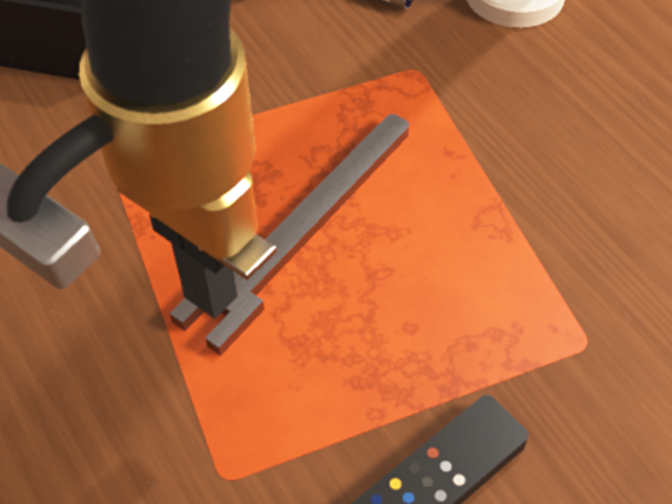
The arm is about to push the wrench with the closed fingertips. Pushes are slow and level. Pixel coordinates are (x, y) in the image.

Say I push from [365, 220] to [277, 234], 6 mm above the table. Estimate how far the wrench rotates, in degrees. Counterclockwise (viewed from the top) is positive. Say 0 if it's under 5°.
0
